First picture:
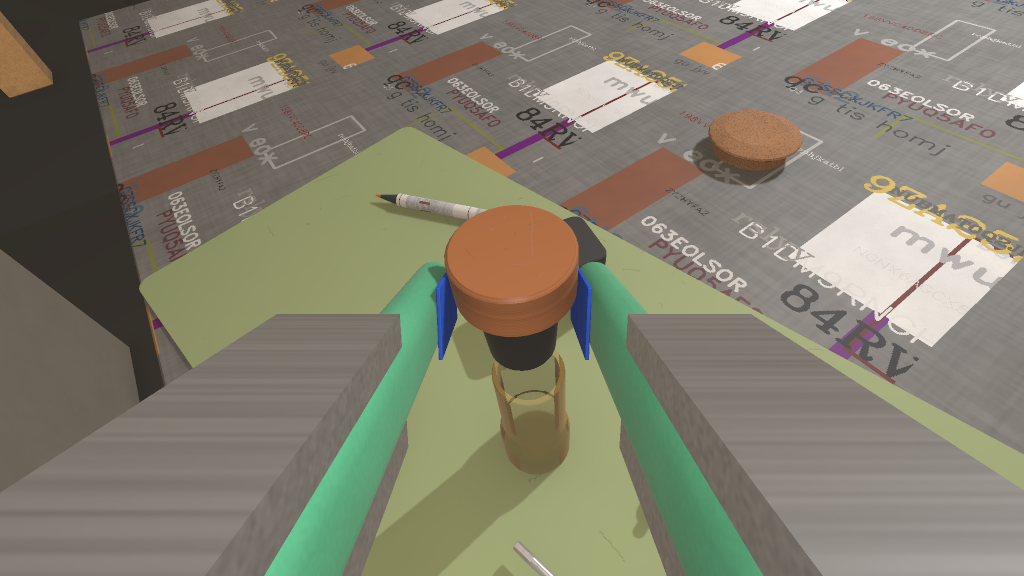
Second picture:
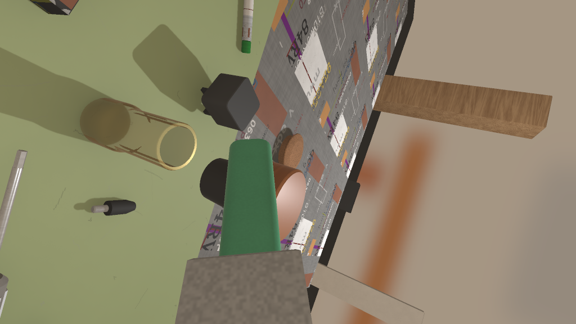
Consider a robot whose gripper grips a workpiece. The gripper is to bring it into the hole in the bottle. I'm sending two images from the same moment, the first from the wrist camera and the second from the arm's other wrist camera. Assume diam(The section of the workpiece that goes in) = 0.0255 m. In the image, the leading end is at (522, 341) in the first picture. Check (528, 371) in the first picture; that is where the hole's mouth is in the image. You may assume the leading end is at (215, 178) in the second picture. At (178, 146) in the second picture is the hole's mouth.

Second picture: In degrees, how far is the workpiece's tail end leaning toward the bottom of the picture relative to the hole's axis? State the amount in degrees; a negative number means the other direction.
0

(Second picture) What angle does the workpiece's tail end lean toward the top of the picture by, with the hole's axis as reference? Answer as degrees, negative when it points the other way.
0

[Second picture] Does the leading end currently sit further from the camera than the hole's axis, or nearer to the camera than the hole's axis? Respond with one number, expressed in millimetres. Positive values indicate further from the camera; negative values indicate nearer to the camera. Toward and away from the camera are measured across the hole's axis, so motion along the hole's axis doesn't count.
-7.7

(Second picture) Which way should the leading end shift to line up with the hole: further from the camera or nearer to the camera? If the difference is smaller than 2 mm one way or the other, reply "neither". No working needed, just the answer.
Further

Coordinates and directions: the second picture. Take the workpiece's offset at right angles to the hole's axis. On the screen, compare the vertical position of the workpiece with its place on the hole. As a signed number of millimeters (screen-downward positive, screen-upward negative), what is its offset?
+9.6 mm

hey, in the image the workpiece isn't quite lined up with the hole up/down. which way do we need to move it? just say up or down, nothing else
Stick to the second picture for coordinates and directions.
up

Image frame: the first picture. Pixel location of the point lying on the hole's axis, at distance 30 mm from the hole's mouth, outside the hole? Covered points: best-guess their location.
(523, 330)

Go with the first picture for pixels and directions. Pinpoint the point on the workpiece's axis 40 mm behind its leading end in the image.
(512, 260)

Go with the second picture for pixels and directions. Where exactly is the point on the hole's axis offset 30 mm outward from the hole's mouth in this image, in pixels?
(214, 159)

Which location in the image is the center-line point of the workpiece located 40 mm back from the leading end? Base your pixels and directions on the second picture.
(280, 203)

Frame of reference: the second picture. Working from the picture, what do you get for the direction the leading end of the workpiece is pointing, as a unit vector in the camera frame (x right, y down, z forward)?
[-0.87, -0.26, 0.42]

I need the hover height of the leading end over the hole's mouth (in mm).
42.1 mm

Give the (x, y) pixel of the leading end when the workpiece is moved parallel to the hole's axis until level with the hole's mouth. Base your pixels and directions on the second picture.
(162, 158)

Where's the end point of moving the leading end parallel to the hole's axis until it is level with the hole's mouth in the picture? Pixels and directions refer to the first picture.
(529, 398)
